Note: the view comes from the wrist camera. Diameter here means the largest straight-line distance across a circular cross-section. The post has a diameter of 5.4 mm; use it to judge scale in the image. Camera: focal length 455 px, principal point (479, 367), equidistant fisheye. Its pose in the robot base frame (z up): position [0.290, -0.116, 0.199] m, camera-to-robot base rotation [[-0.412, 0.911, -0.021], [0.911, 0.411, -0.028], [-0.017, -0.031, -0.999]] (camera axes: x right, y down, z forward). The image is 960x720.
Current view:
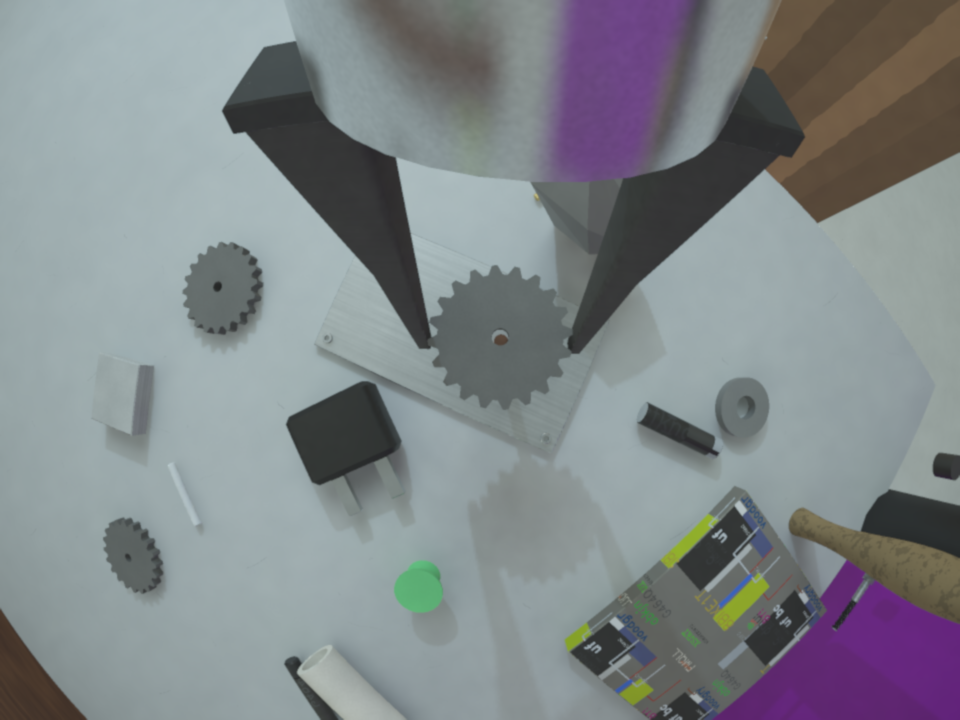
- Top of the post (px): (501, 341)
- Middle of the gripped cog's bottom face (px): (500, 338)
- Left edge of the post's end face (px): (493, 341)
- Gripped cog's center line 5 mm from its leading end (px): (500, 337)
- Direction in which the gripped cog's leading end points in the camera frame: [0.03, -0.01, 1.00]
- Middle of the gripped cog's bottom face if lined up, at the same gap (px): (502, 337)
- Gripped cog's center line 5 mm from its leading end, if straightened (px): (500, 336)

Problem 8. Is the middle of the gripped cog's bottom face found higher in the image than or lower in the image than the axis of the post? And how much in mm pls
0.1 mm lower

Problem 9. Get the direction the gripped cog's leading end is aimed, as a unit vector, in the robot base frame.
[-0.04, -0.01, -1.00]

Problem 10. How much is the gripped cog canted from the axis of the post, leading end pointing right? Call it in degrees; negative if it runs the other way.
1

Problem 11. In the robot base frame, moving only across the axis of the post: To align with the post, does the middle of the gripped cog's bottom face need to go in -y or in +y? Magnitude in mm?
0.7 mm +y

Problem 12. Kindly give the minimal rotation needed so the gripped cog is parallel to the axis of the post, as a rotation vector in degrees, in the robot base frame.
[0, -2, 0]
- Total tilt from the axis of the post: 2°
